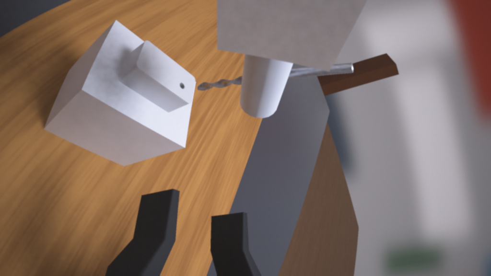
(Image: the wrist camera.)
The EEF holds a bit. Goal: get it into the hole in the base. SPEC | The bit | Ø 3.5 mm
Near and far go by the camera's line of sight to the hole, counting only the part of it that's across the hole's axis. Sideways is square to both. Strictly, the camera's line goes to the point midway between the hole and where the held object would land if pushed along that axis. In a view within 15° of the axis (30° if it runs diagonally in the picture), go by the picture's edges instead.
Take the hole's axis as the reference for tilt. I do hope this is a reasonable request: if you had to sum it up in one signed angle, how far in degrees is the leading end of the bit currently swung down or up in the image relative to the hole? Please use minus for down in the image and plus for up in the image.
+12°
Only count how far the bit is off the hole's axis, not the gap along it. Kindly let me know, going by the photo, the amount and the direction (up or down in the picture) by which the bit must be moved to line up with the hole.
Up, 4 mm
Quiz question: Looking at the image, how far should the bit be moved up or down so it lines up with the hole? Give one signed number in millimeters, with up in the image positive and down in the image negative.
+4 mm
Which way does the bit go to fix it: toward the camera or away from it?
Away from the camera, 26 mm.
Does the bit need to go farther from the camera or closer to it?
Farther from the camera, by 26 mm.
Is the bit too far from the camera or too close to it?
Too close to the camera, by 26 mm.
